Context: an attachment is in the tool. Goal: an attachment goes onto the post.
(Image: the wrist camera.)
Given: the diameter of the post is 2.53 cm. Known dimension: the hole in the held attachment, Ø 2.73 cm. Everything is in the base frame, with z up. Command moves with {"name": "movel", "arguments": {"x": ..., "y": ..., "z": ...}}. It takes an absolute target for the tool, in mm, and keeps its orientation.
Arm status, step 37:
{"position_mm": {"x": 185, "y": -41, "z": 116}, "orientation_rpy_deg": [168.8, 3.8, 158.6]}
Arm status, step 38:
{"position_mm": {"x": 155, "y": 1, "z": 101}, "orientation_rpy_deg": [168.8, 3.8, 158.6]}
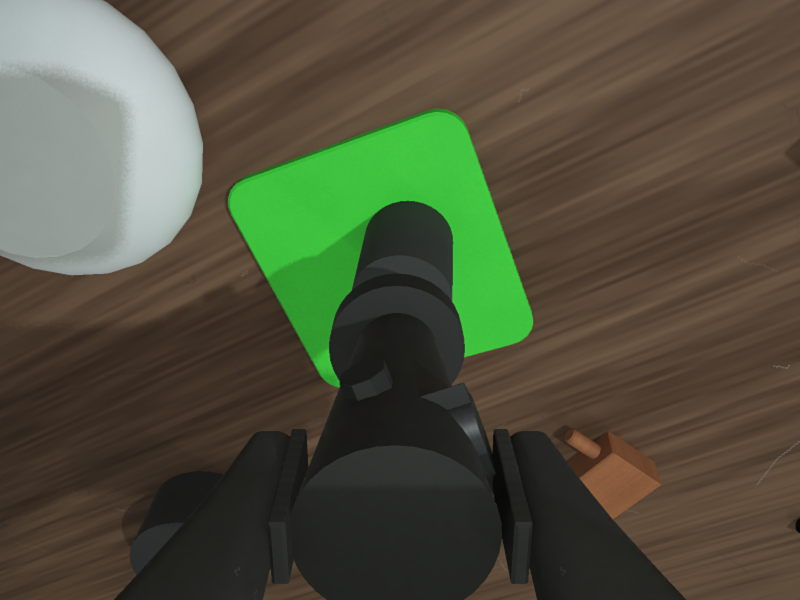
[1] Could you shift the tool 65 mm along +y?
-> {"name": "movel", "arguments": {"x": 155, "y": 66, "z": 101}}
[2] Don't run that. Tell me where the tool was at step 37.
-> {"x": 185, "y": -41, "z": 116}
